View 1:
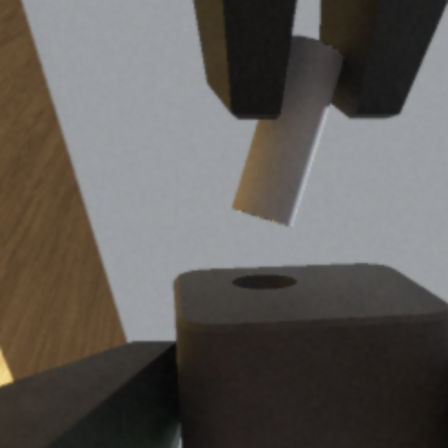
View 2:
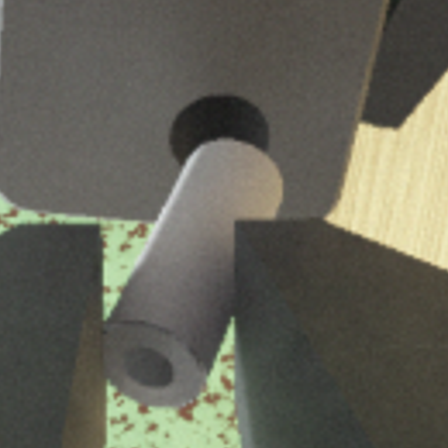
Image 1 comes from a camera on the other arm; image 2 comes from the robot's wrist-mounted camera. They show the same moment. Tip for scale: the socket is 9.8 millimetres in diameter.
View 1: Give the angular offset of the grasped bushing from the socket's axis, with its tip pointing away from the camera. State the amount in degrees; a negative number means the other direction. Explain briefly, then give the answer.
If it were straight, the grasped bushing would be seen about 82° from end-on
It's seen about 91° from end-on
Its tail end leans 91 - 82 = 9° away from the camera, so its tip points toward the camera
So: -9

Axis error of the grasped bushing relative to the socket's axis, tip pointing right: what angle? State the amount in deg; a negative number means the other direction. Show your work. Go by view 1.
Tip at x=261, y=217
20 mm back along its center line: x=303, y=81
If it were straight, that would be at x=260, y=70
The difference has a component of 44.2 px right
At about 7.23 px/mm, that's 44.2 / 7.23 = 6.1 mm
Its tail end leans asin(6.1 / 20) = 18° that way, so its tip points left
So: -18

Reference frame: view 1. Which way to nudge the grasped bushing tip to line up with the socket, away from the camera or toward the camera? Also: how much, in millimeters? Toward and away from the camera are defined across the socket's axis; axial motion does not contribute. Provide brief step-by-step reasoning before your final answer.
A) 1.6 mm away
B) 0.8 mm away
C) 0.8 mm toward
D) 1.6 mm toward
View 1: tip at x=261, y=217, socket at x=264, y=281
View 2: tip at x=234, y=181, socket at x=219, y=137
Let g be the gap along the axis, d the offset away from view 1's camera, and s the offset to the right in view 1
s ≈ -0.3 mm
In view 1 it looks 9.2 mm out along the axis: 0.97 g + 0.23 d = 9.2
In view 2 it looks 4.1 mm out along the axis: 0.53 g + 0.78 d - 0.33 s = 4.1
Solving: g = 9.9 mm, d = -1.6 mm
So: A
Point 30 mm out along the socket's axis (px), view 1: x=262, y=69
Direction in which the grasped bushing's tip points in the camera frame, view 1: [-0.30, 0.95, 0.09]
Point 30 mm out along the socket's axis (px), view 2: x=244, y=338
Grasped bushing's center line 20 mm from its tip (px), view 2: x=167, y=326
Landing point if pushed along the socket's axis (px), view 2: x=226, y=125
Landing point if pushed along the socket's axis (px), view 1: x=262, y=284
